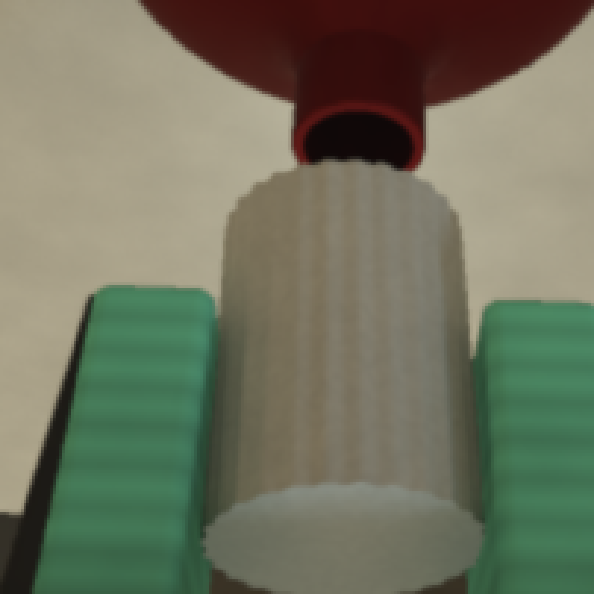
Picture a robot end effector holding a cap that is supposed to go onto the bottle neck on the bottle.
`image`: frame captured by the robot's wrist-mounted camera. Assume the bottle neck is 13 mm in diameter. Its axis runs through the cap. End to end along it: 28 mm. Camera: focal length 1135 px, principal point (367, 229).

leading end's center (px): (343, 238)
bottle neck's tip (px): (358, 148)
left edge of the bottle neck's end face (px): (290, 145)
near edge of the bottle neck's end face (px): (360, 101)
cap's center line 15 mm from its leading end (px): (344, 388)
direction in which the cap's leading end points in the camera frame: [-0.02, -0.78, 0.62]
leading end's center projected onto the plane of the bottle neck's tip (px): (348, 126)
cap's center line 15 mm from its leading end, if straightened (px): (337, 391)
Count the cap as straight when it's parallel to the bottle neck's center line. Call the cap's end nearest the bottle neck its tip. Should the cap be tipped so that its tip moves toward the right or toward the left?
Its tip should move toward the right.
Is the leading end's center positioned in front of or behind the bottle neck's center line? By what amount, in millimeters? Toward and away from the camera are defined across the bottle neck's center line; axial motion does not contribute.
3.0 mm in front
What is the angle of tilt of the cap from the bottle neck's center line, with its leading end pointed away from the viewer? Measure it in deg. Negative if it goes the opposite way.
1
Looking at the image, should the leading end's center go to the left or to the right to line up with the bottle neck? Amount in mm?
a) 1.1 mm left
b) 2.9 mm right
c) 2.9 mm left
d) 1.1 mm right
d
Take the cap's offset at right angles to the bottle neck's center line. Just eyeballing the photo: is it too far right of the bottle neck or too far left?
It's too far left.
